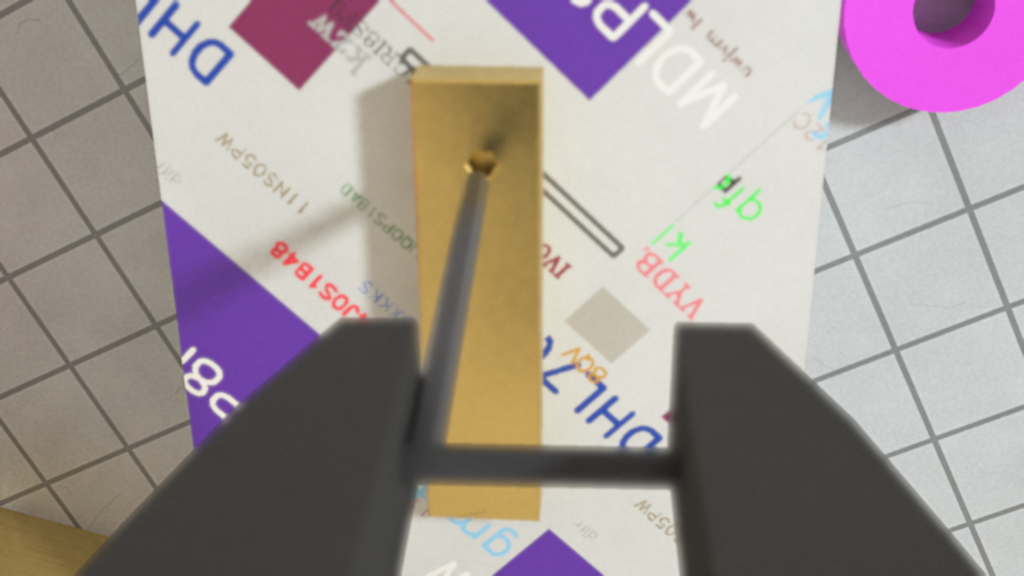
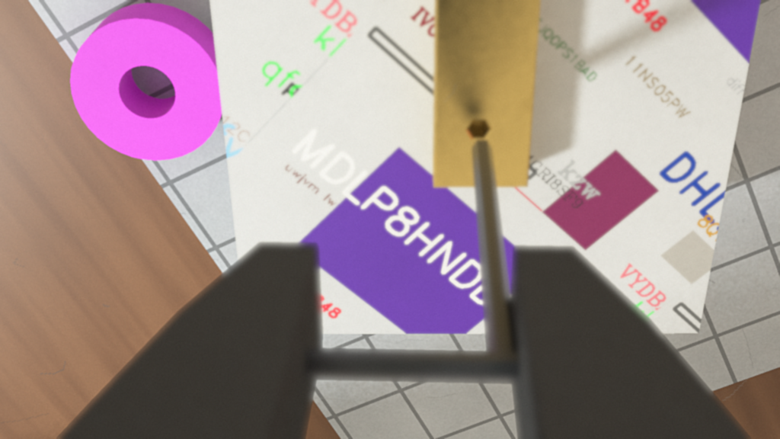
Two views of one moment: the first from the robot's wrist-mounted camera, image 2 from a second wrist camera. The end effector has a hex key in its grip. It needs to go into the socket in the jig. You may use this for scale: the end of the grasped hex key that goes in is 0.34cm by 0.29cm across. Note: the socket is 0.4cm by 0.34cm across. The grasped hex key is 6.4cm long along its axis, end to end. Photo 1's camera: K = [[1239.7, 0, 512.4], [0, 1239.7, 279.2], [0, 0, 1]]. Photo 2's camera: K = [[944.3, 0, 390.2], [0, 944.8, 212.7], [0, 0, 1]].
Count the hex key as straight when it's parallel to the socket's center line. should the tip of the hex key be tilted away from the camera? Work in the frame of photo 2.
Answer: no
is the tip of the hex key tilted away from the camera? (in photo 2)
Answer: yes
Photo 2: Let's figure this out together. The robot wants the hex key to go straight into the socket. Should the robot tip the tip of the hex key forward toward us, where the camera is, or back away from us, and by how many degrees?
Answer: Forward toward us, 3 degrees.
